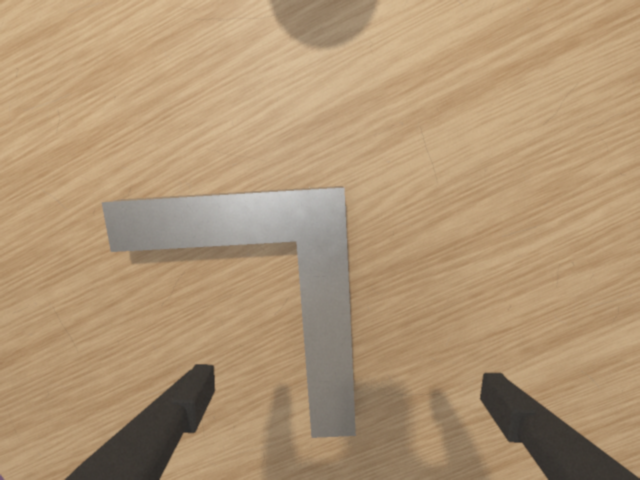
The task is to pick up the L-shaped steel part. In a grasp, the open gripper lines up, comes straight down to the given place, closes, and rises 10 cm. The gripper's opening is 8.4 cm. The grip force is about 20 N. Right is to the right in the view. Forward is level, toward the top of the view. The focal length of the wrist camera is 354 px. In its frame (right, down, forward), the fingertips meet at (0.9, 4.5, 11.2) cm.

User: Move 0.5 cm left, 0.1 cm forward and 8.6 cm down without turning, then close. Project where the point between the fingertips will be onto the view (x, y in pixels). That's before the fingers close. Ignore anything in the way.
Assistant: (327, 288)

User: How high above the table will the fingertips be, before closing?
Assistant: 2.3 cm

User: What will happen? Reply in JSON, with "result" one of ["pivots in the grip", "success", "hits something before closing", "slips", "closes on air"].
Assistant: {"result": "closes on air"}

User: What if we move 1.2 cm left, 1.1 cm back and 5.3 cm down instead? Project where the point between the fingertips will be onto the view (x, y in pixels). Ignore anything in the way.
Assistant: (314, 336)

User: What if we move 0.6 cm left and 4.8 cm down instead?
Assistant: (326, 317)

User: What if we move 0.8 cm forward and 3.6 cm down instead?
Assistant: (342, 312)
